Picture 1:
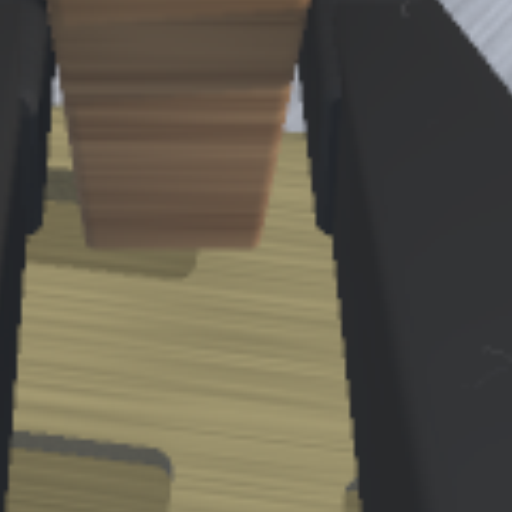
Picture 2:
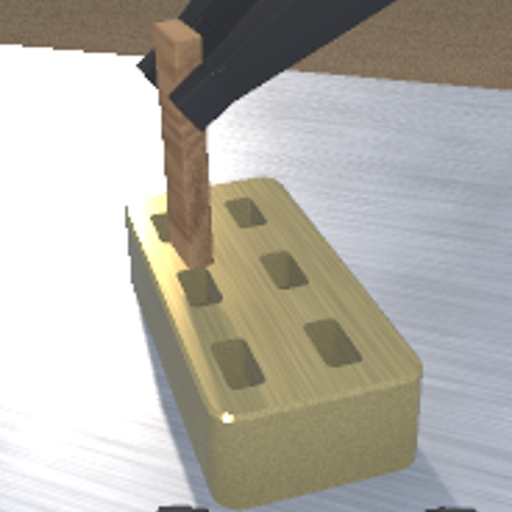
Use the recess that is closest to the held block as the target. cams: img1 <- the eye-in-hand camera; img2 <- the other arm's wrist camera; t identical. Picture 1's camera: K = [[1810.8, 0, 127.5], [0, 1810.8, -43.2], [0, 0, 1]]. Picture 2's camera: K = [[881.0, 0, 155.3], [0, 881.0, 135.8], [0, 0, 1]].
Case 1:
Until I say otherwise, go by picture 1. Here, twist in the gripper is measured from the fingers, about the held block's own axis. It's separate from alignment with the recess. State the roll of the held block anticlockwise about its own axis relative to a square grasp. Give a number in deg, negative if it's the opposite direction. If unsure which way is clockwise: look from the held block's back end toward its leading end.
0

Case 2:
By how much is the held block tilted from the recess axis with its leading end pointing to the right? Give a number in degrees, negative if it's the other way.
0

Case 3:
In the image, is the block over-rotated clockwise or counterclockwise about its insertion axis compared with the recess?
counterclockwise

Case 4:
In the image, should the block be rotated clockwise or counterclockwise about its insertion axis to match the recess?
clockwise

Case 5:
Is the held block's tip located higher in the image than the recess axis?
No

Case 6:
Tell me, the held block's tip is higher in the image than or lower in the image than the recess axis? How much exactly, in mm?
0.8 mm lower
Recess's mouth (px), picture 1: [105, 222]
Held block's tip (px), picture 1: [172, 210]
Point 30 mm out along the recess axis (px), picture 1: [96, 137]
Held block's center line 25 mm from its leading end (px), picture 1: [173, 135]
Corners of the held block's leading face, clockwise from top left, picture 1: [85, 171], [259, 171], [261, 250], [84, 250]
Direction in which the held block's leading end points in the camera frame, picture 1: [0.02, 0.39, 0.92]
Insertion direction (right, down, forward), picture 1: [0.02, 0.39, 0.92]
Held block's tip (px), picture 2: [191, 253]
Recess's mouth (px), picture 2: [199, 286]
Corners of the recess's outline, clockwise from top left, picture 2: [174, 272], [206, 265], [225, 301], [191, 308]
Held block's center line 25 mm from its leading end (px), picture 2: [186, 182]
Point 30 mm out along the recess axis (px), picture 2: [194, 200]
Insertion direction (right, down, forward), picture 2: [0.07, 0.90, 0.43]
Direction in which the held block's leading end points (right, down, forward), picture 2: [0.07, 0.90, 0.43]
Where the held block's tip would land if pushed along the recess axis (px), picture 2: [192, 274]
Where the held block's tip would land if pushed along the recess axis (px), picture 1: [171, 229]

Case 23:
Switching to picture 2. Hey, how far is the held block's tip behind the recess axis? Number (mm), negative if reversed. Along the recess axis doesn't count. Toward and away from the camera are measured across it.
6.7

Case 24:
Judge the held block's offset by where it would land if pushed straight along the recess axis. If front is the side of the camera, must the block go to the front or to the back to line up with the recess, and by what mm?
To the front, 6.7 mm.
